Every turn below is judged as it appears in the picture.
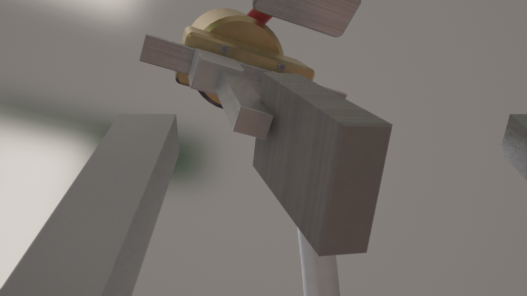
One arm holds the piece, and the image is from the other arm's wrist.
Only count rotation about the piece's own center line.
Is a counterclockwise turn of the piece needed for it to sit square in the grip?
no
